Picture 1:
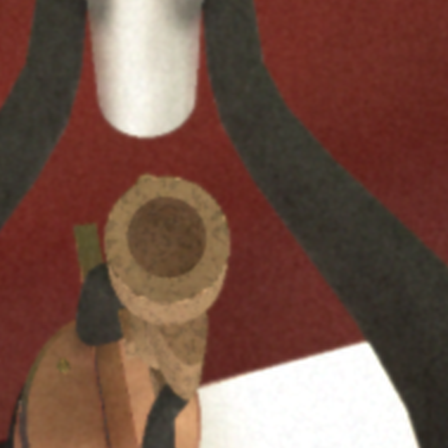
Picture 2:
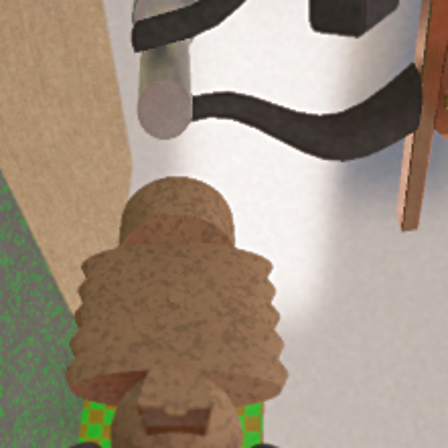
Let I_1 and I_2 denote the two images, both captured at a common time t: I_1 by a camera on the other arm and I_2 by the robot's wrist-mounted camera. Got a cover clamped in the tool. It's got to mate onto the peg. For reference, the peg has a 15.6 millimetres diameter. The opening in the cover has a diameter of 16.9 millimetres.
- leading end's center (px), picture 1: [166, 235]
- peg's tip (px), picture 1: [146, 93]
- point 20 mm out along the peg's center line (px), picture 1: [148, 157]
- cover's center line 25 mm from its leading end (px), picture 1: [166, 278]
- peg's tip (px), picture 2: [164, 111]
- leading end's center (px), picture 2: [177, 229]
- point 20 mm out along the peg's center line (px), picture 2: [164, 150]
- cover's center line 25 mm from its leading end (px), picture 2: [176, 305]
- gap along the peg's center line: 48.4 mm
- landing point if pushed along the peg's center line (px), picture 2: [175, 122]
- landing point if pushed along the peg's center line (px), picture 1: [169, 104]
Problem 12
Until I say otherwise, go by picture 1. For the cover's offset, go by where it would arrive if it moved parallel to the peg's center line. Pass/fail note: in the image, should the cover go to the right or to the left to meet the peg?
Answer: To the left
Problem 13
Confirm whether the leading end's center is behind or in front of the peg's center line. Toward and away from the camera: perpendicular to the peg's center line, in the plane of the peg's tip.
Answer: in front
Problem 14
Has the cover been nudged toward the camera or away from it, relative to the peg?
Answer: Toward it
